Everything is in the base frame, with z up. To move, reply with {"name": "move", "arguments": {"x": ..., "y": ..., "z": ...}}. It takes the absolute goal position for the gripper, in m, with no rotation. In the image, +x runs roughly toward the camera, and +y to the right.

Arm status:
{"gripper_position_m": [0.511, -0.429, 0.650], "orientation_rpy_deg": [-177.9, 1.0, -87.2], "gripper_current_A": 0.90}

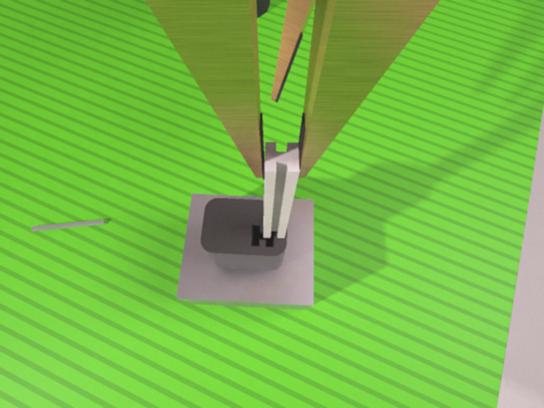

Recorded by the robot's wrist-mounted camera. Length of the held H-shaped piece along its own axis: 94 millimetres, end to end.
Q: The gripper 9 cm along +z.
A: {"name": "move", "arguments": {"x": 0.511, "y": -0.429, "z": 0.740}}
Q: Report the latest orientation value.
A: [-177.9, 1.0, -87.2]
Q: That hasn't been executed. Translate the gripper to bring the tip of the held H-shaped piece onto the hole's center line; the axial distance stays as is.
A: {"name": "move", "arguments": {"x": 0.517, "y": -0.436, "z": 0.650}}
